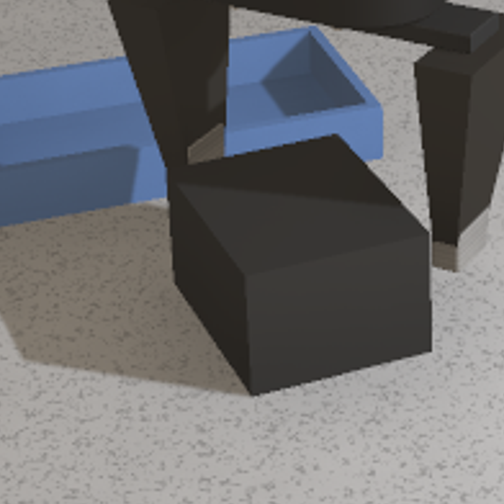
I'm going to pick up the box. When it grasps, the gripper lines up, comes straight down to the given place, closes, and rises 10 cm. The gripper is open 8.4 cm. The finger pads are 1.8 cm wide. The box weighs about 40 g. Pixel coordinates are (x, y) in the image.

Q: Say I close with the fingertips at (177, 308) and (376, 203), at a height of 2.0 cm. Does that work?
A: Yes
